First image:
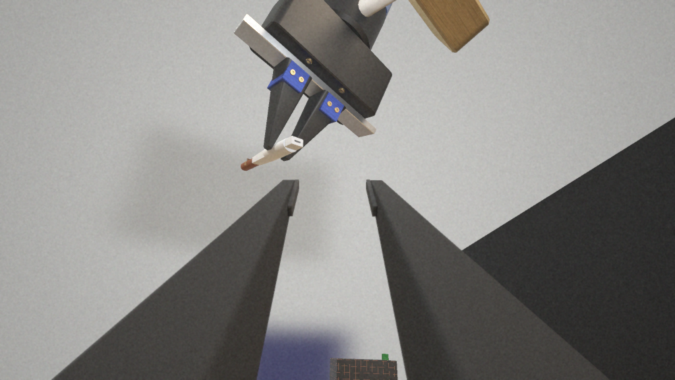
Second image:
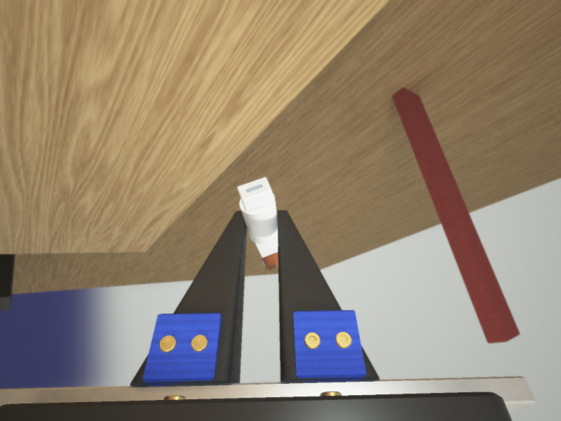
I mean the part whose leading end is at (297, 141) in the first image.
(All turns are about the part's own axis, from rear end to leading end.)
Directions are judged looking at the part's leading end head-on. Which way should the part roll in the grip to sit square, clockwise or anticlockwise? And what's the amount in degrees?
Clockwise, 20 degrees
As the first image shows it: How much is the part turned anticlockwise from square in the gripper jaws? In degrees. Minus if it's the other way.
20
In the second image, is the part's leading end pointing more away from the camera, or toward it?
Toward
